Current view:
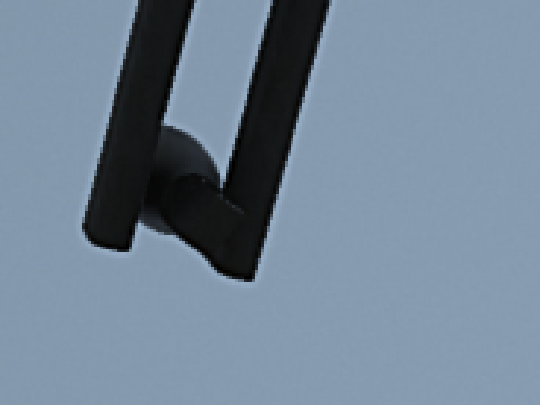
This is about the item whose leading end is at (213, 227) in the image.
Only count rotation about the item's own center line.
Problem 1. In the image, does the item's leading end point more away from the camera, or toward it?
toward
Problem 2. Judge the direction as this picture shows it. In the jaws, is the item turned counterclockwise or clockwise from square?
clockwise
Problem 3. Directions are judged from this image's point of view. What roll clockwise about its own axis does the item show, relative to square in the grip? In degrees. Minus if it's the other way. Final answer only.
24.1
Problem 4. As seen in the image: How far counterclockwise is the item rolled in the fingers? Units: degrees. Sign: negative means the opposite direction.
-24.1
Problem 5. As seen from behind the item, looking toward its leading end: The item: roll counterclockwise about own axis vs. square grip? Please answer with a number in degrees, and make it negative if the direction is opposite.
24.1
